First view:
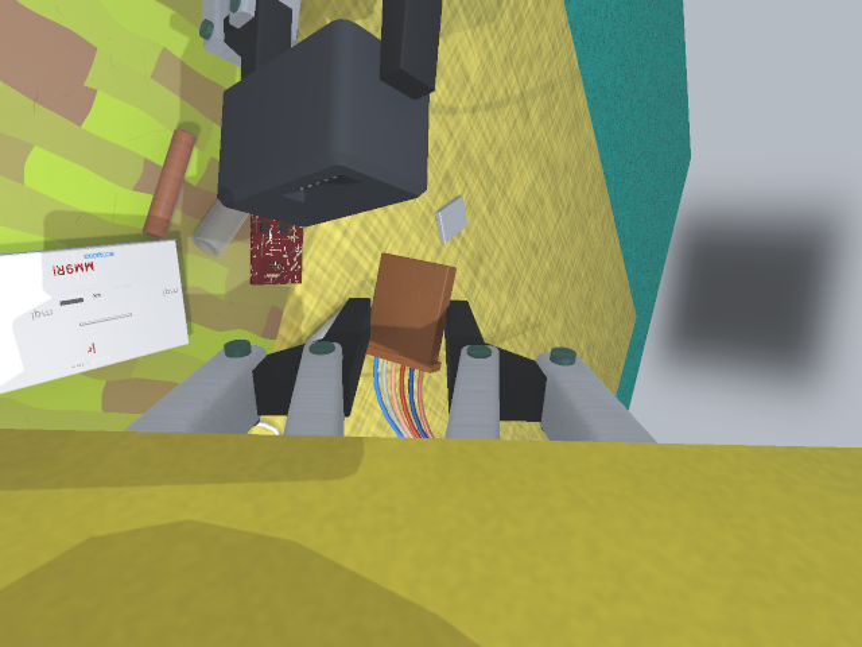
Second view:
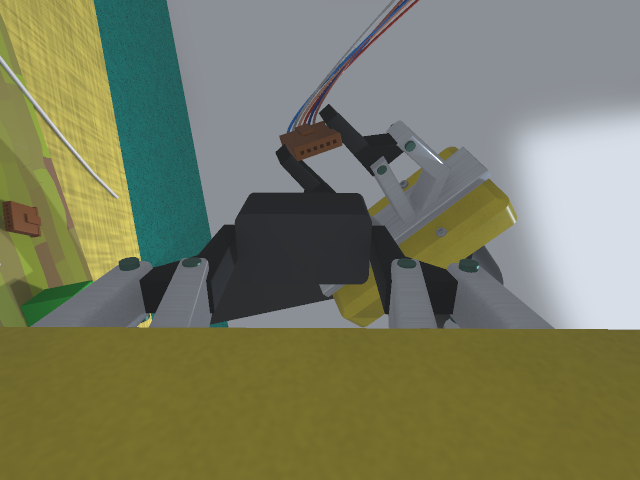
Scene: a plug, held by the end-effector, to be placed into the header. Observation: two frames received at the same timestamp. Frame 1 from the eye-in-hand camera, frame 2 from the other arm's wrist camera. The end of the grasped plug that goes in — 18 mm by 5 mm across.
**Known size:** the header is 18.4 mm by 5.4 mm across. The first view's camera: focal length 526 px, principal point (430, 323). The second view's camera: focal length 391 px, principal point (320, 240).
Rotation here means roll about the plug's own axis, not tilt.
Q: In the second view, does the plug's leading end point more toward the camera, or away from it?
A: Toward

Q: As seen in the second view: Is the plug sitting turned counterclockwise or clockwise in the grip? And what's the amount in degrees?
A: 26.0° clockwise

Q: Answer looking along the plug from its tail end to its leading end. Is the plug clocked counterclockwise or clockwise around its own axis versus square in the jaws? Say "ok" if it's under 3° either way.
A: Counterclockwise

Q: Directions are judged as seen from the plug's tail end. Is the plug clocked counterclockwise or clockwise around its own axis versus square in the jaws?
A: Counterclockwise

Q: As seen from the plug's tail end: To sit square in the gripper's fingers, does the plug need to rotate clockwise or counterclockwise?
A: Clockwise
